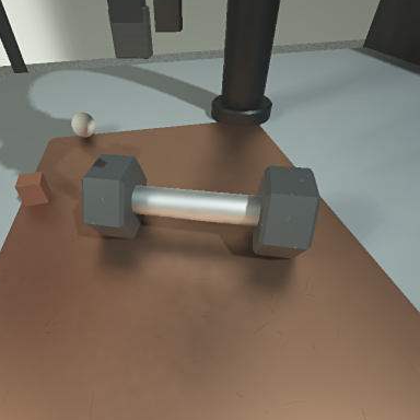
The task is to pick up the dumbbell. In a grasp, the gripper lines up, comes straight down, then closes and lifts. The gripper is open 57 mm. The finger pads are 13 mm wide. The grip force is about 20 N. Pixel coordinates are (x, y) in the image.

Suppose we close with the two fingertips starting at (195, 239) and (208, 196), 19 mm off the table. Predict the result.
It's held firmly, and lifts cleanly.
